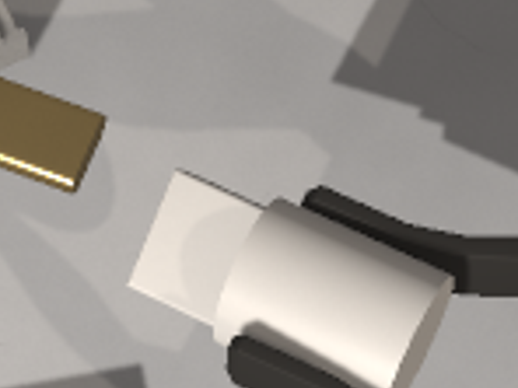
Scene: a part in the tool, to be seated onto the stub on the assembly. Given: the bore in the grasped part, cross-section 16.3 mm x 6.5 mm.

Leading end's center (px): (160, 229)
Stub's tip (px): (89, 154)
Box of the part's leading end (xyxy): [125, 167, 194, 288]
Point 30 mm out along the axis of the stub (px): (254, 215)
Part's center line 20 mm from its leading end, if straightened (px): (268, 269)
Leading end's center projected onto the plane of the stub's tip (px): (81, 200)
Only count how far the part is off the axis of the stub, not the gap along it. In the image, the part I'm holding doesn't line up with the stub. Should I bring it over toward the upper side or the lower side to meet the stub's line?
upper
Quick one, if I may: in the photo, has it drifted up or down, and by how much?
Down, 7.5 mm
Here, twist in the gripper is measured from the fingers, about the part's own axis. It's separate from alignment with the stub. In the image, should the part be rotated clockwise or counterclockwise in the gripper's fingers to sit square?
clockwise
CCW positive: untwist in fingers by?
-26°
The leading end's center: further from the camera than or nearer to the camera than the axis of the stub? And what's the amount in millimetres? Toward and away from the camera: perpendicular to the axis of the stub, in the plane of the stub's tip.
Can't tell exactly from this view: probably between 3.0 mm nearer and 9.0 mm further. A closer look or another angle would help.
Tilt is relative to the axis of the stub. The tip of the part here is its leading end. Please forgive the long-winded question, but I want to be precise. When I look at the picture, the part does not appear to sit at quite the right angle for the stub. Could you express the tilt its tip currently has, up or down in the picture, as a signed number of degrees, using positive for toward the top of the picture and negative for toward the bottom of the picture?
+4°
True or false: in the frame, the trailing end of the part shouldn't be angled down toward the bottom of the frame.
True
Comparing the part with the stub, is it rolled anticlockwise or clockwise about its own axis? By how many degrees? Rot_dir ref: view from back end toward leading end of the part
26° anticlockwise
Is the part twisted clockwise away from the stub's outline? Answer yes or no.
No
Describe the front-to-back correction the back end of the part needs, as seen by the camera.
Leaning away from the camera
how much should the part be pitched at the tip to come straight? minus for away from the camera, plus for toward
+8°
